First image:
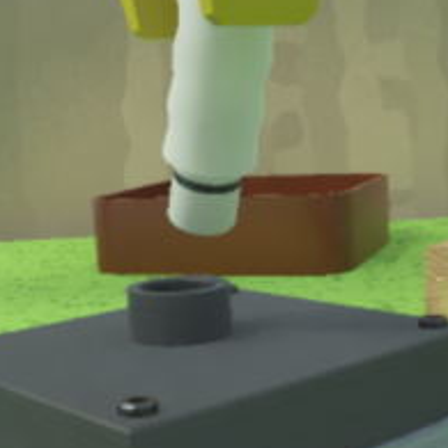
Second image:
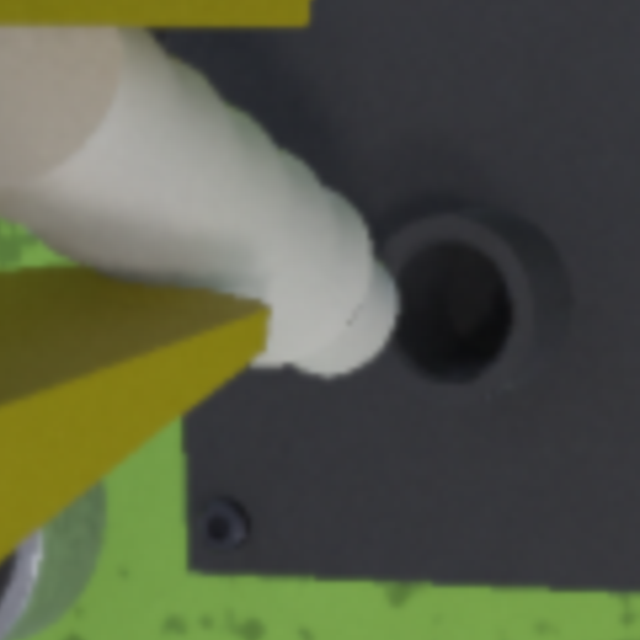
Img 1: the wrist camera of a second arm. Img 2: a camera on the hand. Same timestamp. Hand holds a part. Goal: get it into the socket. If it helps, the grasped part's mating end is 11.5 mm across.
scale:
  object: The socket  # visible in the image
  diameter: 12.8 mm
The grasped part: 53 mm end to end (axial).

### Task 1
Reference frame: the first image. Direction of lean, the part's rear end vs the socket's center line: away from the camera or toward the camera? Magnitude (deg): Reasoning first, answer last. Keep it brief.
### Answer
If it were straight, the part would be seen about 84° from end-on
It's seen about 62° from end-on
Its rear end leans 84 - 62 = 22° toward the camera, so its tip points away from the camera
=> toward, 22°
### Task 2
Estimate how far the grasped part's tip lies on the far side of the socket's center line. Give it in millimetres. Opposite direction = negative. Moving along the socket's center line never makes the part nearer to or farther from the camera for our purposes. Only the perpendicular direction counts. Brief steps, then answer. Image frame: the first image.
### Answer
The first image: tip at (201, 219), socket at (178, 284)
The second image: tip at (338, 313), socket at (446, 310)
Let g be the gap along the axis, d the offset away from the first image's camera, and s the offset to the right in the first image
s ≈ 4.7 mm
In the first image it looks 11.1 mm out along the axis: 0.98 g + 0.17 d = 11.1
In the second image it looks 9.3 mm out along the axis: 0.47 g + 0.7 d + 0.54 s = 9.3
Solving: g = 10.9 mm, d = 2.3 mm
=> +2.3
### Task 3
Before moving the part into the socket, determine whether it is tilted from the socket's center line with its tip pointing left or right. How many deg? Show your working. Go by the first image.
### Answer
Tip at (201, 219)
30 mm back along its center line: (222, 56)
If it were straight, that would be at (189, 46)
The difference has a component of 29.8 px right
At about 6.06 px/mm, that's 29.8 / 6.06 = 4.9 mm
Its rear end leans asin(4.9 / 30) = 9° that way, so its tip points left
=> left, 9°
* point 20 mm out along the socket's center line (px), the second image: (336, 340)
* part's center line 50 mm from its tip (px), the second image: (40, 99)
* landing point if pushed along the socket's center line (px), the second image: (397, 298)
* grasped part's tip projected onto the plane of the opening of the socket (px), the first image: (205, 280)
